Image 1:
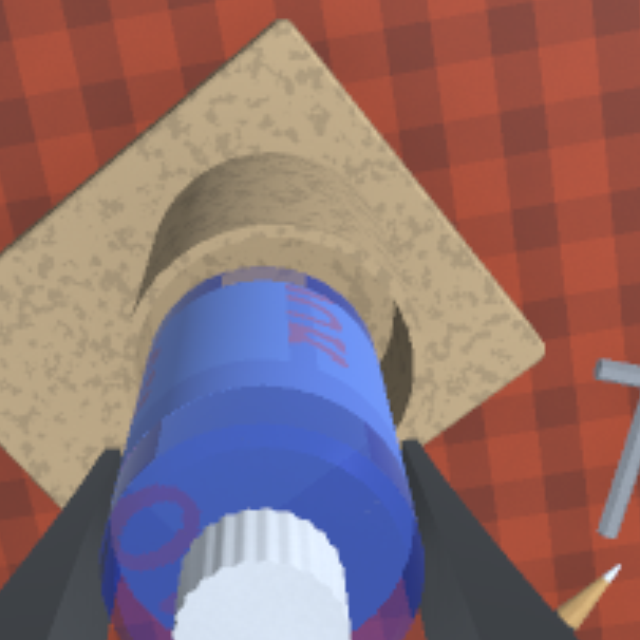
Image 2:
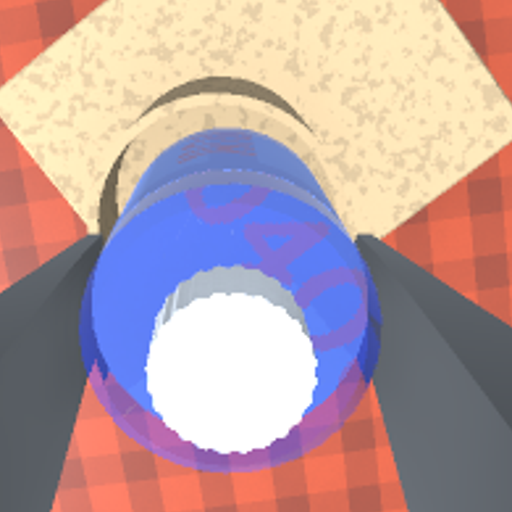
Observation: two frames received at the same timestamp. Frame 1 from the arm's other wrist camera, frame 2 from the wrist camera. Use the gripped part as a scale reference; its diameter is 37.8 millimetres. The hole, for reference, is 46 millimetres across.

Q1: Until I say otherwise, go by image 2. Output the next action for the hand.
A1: It's lined up and straight, so push it straight in.

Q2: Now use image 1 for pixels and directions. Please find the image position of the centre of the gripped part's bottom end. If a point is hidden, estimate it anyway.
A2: (262, 373)

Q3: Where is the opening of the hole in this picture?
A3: (274, 372)

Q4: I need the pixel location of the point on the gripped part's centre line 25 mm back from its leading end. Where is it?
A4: (262, 433)

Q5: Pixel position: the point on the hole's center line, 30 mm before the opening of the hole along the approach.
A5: (277, 445)

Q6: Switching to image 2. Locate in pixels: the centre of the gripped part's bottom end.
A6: (227, 225)

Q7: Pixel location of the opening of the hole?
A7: (217, 225)

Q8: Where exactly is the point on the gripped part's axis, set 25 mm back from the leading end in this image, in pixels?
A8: (228, 256)

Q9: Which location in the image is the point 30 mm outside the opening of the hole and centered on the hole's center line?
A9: (215, 263)

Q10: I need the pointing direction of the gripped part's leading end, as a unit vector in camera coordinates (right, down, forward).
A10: [0.00, -0.26, 0.97]

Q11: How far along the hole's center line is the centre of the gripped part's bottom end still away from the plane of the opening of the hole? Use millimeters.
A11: 0.3 mm

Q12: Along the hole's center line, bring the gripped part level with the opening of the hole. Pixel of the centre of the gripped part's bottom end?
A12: (227, 225)

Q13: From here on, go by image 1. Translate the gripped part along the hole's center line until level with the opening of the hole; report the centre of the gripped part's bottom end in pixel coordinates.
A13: (262, 372)
